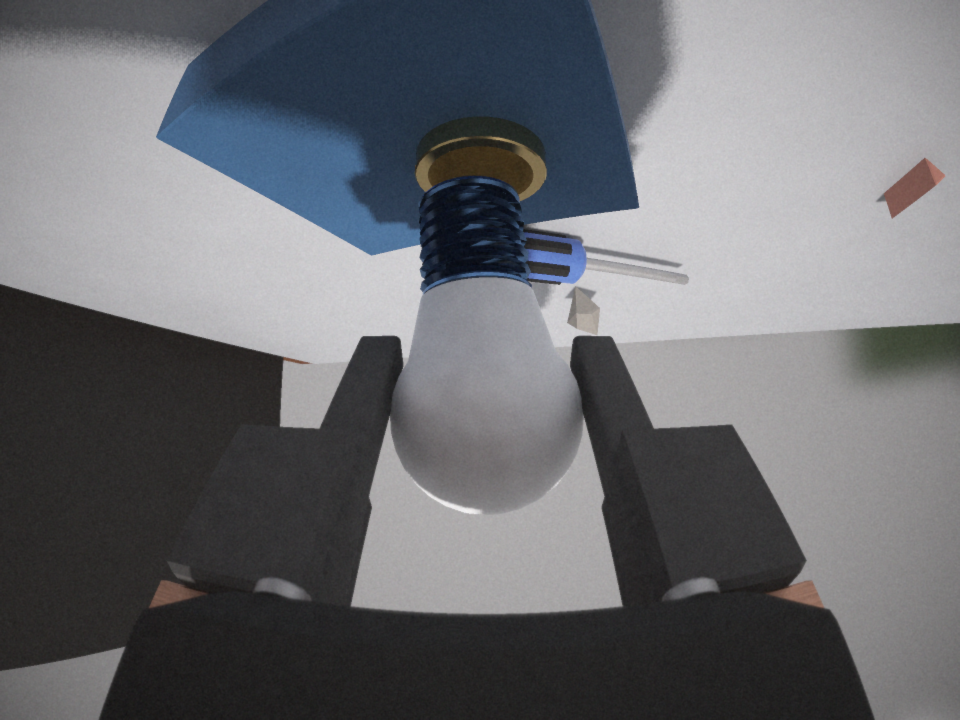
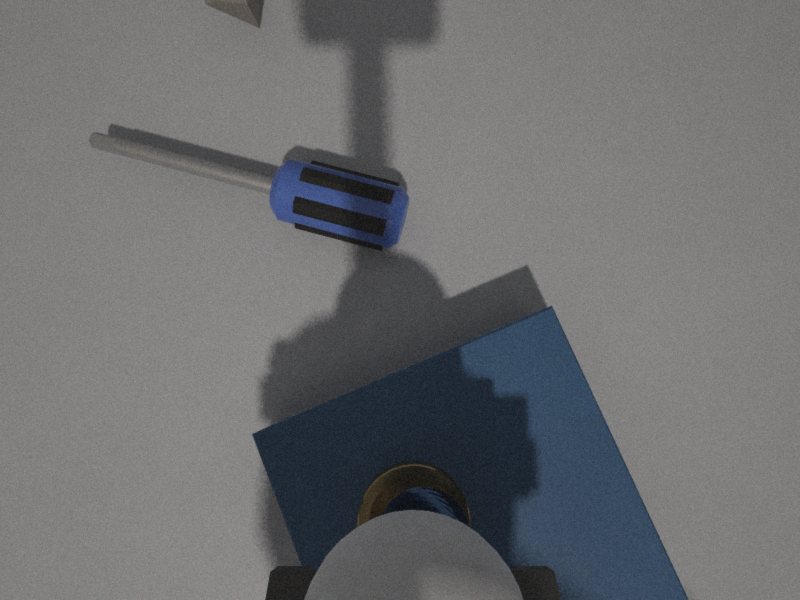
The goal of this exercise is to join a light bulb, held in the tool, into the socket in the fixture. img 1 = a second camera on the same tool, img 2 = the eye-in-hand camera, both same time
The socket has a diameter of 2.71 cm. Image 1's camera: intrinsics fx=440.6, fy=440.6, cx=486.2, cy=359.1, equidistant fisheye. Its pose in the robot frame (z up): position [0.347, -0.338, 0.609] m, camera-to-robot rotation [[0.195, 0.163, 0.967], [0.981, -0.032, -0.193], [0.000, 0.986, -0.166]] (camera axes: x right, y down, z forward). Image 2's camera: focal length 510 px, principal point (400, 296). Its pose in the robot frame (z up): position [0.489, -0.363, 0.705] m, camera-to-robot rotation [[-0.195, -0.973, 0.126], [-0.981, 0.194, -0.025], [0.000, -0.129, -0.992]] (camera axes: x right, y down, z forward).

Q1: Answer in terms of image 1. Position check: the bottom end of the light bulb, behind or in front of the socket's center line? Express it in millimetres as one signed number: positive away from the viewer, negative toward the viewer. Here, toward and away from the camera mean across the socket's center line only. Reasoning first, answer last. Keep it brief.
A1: Image 1: leading end at (469, 202), socket at (480, 177)
Image 2: leading end at (424, 531), socket at (414, 523)
Let g be the gap along the axis, d the offset away from image 1's camera, and s the offset to the right in image 1
s ≈ -2.7 mm
In image 1 it looks 6.3 mm out along the axis: 0.84 g + 0.55 d + 0.01 s = 6.3
In image 2 it looks 2.3 mm out along the axis: 0.29 g - 0.95 d - 0.11 s = 2.3
Solving: g = 7.4 mm, d = 0.2 mm
Final answer: 0.2
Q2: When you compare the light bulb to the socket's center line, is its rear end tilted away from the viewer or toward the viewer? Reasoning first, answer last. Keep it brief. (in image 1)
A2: If it were straight, the light bulb would be seen about 60° from end-on
It's seen about 58° from end-on
Its rear end leans 60 - 58 = 2° toward the viewer, so its leading end points away from the viewer
Final answer: toward
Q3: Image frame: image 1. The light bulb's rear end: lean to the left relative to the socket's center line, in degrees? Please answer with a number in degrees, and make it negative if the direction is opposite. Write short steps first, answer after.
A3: Leading end at (469, 202)
50 mm back along its center line: (485, 403)
If it were straight, that would be at (467, 404)
The difference has a component of 18.3 px to the right
At about 4.57 px/mm, that's 18.3 / 4.57 = 4.0 mm
Its rear end leans asin(4.0 / 50) = 5° that way, so its leading end points to the left
Final answer: -5
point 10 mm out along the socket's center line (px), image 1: (480, 210)
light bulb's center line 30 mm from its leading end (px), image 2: (419, 578)
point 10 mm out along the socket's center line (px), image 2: (414, 534)
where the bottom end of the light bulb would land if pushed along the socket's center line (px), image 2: (423, 522)
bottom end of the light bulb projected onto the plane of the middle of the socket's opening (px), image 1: (469, 177)
